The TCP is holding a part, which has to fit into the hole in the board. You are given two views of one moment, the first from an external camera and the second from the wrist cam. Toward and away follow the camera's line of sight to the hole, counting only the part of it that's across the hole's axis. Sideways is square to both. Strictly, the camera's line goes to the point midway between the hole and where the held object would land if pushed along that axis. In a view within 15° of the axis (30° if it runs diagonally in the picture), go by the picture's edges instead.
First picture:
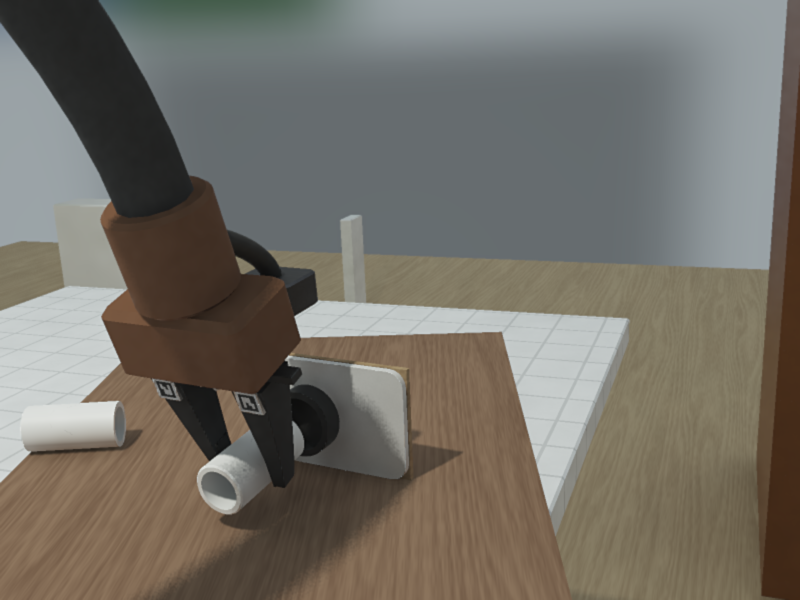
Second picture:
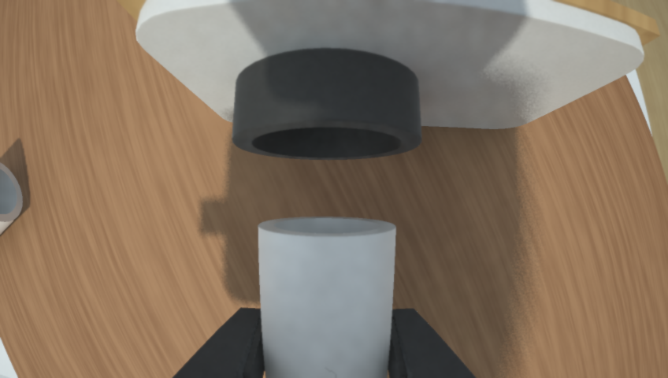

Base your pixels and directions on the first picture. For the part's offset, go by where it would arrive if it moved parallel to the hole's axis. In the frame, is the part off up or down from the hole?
down
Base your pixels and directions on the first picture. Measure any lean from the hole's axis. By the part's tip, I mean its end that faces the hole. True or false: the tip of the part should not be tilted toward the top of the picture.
True
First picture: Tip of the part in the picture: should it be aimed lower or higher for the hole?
lower
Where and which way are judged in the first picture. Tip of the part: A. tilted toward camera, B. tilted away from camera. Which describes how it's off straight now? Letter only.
A
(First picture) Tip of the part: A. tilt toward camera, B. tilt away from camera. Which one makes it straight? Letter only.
B
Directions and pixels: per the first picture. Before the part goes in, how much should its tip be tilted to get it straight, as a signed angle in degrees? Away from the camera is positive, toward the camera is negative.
+4°
